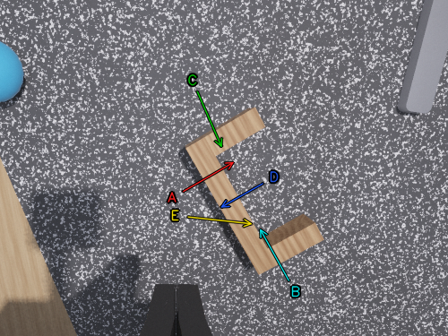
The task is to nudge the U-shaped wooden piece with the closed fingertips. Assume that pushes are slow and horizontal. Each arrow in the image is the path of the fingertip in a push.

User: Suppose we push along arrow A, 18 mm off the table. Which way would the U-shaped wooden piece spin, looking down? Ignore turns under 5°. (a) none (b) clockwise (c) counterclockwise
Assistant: b
